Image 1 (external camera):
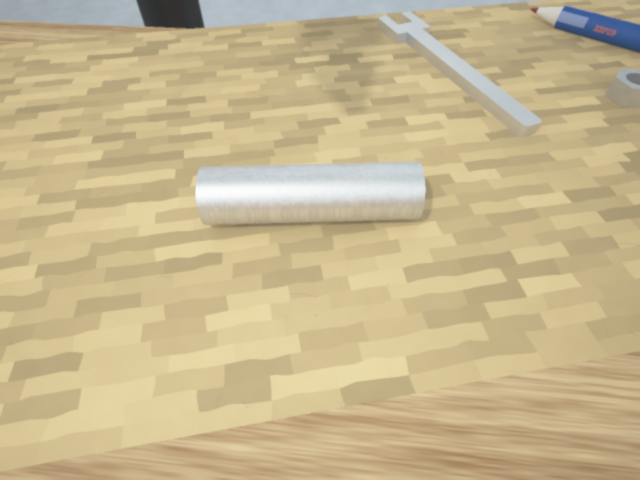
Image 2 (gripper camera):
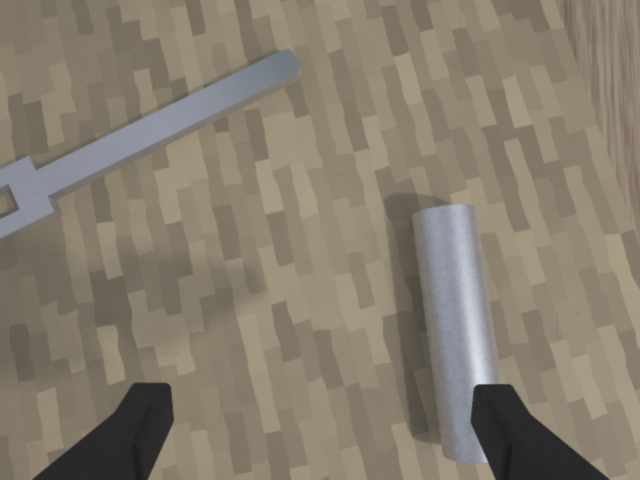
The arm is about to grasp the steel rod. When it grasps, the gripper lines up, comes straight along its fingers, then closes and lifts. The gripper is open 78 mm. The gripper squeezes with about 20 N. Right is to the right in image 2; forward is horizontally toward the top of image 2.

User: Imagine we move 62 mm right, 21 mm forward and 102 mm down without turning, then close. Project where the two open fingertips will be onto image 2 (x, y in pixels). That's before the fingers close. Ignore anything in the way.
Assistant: [370, 320] and [539, 320]

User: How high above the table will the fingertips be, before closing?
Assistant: 7 mm

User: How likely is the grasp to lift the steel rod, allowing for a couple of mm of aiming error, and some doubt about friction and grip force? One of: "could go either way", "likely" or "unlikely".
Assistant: likely

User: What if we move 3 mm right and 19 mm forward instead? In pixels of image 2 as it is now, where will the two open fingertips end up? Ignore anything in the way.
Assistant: [186, 330] and [478, 331]

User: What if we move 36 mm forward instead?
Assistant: [178, 265] and [465, 266]

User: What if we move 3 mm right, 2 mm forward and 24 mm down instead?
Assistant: [206, 384] and [458, 385]
